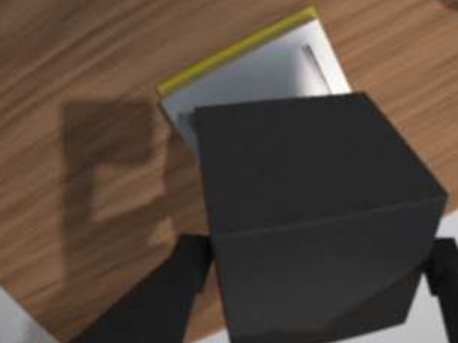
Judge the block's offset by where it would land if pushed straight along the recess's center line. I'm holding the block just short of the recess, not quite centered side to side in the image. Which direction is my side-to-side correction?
Rightward.
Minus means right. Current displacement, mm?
1.8 mm
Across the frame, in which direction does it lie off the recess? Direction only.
left
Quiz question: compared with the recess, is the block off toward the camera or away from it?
Toward it
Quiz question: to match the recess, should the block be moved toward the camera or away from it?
Away from it
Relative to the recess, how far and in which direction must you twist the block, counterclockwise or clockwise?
Twist it 25° counterclockwise.
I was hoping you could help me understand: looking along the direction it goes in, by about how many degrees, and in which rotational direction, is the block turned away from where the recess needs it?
25° clockwise
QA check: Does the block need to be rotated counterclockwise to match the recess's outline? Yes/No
Yes
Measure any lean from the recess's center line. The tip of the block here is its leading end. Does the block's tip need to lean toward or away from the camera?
It needs to lean away from the camera.
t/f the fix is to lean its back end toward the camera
true
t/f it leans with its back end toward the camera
false
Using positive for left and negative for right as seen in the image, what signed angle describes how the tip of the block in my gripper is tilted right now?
2°
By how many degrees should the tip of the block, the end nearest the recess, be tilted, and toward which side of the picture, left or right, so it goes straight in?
2° to the right
